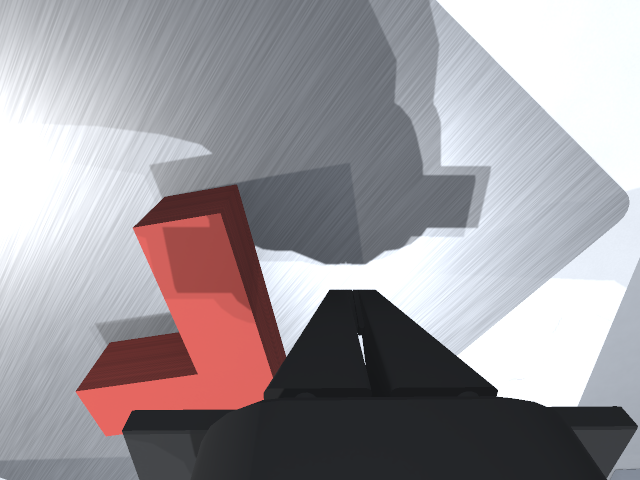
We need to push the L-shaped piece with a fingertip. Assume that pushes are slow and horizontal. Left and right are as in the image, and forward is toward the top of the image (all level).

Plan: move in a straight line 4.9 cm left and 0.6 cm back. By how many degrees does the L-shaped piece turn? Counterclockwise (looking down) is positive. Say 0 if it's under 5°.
14

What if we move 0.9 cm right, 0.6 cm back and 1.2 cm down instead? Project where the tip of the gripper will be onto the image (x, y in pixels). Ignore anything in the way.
(368, 287)

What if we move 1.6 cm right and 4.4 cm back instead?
(382, 374)

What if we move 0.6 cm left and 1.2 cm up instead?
(337, 312)

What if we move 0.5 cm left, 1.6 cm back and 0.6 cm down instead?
(337, 317)
